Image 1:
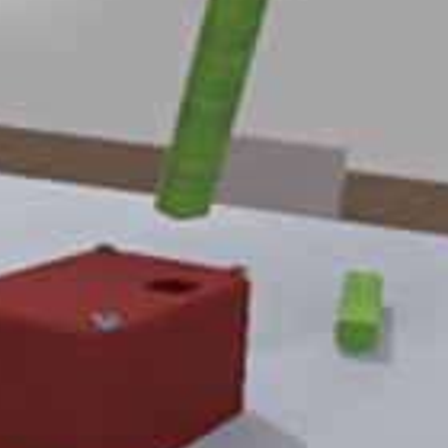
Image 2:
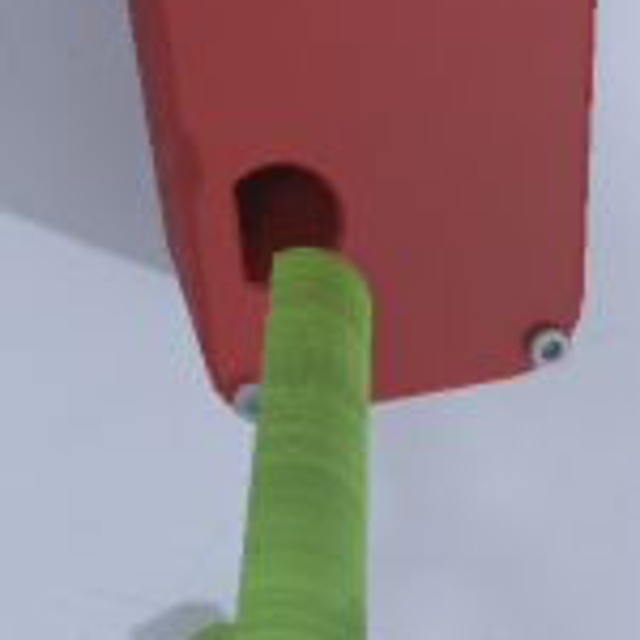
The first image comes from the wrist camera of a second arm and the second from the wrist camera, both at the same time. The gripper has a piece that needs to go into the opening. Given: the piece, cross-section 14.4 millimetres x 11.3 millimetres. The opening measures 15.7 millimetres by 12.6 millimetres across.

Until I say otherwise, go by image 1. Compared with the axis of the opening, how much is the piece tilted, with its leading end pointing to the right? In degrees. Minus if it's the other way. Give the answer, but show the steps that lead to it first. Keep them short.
Leading end at x=181, y=212
50 mm back along its center line: x=234, y=17
If it were straight, that would be at x=190, y=5
The difference has a component of 44.4 px to the right
At about 4.25 px/mm, that's 44.4 / 4.25 = 10.4 mm
Its rear end leans asin(10.4 / 50) = 12° that way, so its leading end points to the left
Final answer: -12
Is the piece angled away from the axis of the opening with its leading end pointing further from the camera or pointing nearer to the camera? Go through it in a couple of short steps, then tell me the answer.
If it were straight, the piece would be seen about 79° from end-on
It's seen about 73° from end-on
Its rear end leans 79 - 73 = 6° nearer to the camera, so its leading end points further from the camera
Final answer: further
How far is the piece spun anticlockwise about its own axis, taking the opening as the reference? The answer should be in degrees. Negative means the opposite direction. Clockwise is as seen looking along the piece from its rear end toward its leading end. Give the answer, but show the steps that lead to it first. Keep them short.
Across its leading end, its midline runs from x=164, y=203 to x=199, y=221
Matched to the opening, that would run from x=162, y=204 to x=201, y=221
So it's rolled about 8° clockwise
Final answer: -8
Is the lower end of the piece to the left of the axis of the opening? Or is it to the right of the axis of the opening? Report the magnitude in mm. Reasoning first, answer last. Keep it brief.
Leading end at x=181, y=212, opening at x=176, y=285
Gap along the axis ≈ 18.8 mm
Pushed straight in, it lands at x=178, y=285
Its miss has a component of 2.2 px to the right
Scale that way ≈ 3.97 px/mm
Offset = 2.2 / 3.97 = 0.6 mm
Final answer: 0.6 mm right
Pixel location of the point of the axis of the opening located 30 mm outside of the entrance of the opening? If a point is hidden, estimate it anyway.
x=181, y=168
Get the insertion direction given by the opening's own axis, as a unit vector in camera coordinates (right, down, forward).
[-0.09, 0.95, 0.30]
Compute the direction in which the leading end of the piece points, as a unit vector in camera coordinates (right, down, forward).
[-0.31, 0.88, 0.37]
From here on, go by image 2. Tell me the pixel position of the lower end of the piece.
x=308, y=306
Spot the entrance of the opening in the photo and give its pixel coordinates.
x=279, y=229
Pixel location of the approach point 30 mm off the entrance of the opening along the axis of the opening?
x=332, y=350
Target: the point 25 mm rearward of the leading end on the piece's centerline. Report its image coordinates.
x=299, y=427
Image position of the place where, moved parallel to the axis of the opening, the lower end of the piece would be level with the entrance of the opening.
x=276, y=233
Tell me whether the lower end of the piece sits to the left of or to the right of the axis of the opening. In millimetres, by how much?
0.5 mm left
